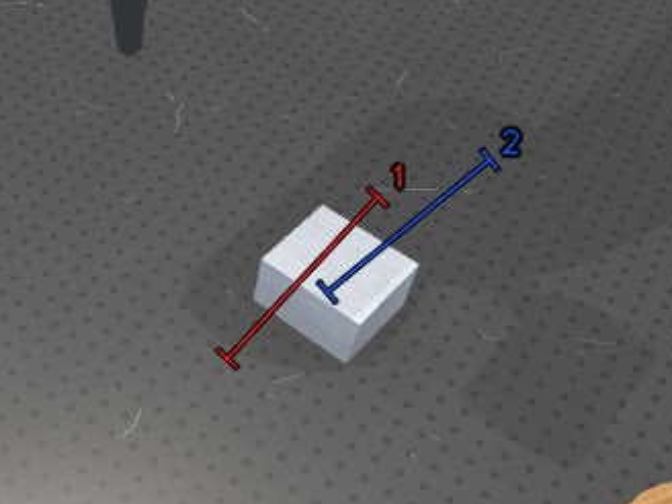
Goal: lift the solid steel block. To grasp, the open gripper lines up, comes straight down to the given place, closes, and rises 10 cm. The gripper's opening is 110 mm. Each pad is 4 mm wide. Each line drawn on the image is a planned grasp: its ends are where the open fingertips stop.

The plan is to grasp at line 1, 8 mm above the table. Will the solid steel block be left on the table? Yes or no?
No
